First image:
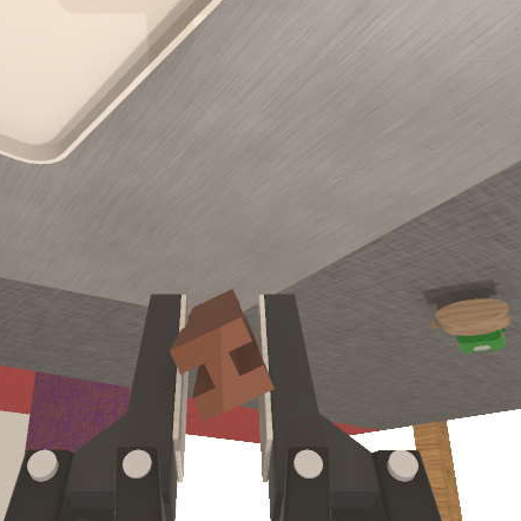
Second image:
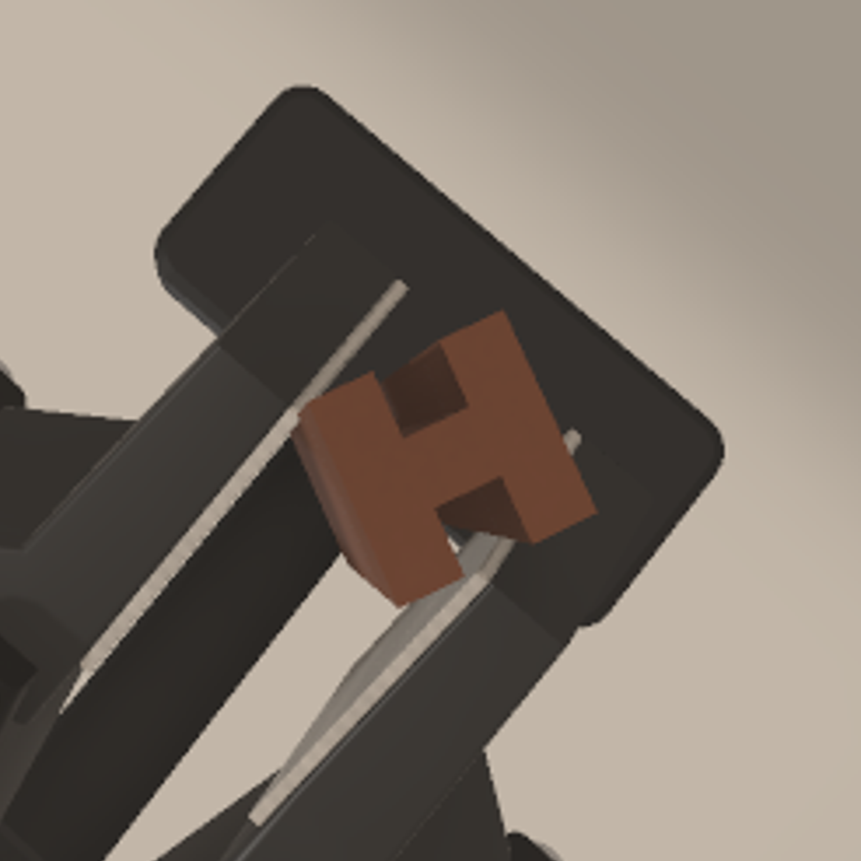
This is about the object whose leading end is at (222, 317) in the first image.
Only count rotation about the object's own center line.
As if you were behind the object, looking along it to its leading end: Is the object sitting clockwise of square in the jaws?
no
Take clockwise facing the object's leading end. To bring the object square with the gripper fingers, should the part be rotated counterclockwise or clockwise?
counterclockwise
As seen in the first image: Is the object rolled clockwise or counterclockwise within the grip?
counterclockwise
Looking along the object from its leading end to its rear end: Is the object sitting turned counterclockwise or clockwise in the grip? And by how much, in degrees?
clockwise, 25 deg
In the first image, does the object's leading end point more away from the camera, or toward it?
away
